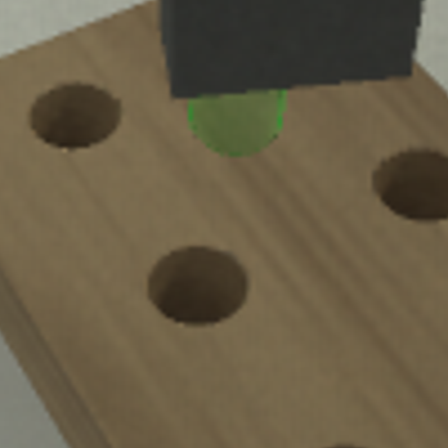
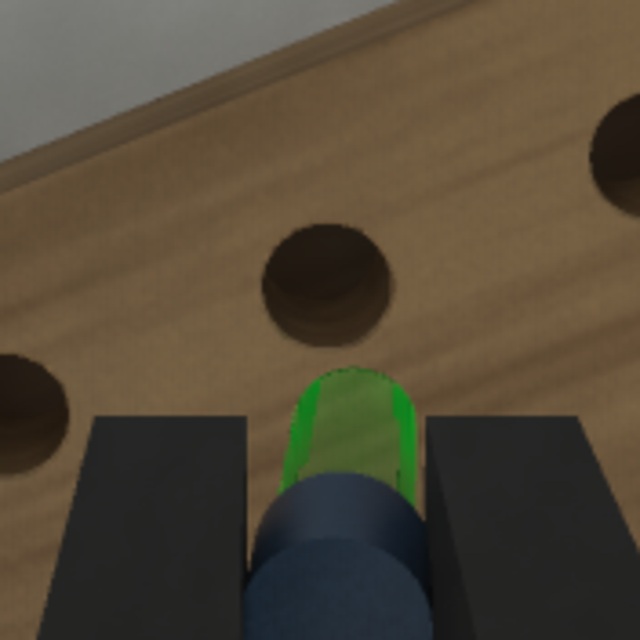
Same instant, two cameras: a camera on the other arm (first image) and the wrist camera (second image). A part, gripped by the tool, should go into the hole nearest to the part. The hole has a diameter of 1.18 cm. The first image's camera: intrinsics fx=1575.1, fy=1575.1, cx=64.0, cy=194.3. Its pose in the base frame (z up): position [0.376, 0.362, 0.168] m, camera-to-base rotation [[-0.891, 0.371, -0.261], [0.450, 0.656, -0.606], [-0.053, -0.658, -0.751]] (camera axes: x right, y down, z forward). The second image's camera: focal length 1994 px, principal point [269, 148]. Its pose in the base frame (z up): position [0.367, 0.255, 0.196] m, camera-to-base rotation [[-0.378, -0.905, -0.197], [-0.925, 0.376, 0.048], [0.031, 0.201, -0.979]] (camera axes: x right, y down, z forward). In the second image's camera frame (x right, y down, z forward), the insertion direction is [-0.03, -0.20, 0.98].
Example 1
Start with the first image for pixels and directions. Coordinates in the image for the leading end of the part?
[235, 122]

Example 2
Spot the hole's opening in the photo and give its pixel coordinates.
[197, 283]

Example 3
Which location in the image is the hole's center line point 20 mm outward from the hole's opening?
[199, 169]

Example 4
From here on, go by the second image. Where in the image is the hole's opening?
[327, 287]

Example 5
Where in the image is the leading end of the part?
[355, 422]

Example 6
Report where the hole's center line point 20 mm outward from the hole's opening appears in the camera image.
[341, 353]

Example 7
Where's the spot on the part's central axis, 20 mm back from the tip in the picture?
[345, 520]

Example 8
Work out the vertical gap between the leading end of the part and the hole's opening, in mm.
26

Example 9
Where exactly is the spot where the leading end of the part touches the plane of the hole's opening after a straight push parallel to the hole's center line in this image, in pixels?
[334, 327]

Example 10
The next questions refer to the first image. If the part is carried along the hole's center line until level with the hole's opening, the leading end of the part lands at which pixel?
[228, 275]

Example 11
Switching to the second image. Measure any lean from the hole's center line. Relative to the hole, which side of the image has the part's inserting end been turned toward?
Right

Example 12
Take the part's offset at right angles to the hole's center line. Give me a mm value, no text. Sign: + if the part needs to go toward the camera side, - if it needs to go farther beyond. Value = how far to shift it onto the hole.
4

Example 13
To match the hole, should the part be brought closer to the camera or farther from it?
Closer
